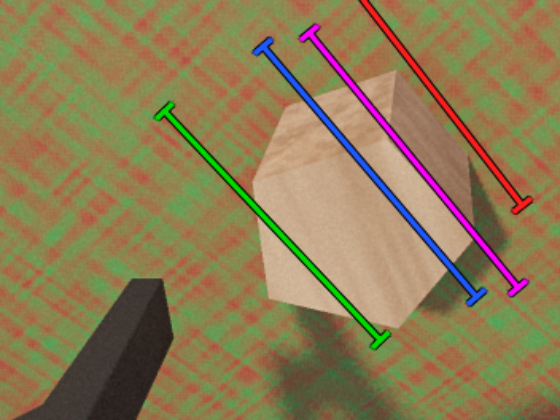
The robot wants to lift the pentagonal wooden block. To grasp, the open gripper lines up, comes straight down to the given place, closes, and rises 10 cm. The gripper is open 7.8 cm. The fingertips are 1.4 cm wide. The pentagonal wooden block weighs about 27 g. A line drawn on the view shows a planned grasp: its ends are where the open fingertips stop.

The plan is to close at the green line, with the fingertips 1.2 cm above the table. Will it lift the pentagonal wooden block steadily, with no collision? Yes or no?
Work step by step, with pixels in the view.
Open fingertips: (164, 111) and (380, 340)
Way in: clear.
The fingers overlap it by 2.3 cm from their tips.
They only catch its edge, so the first finger pushes it aside.
Answer: No
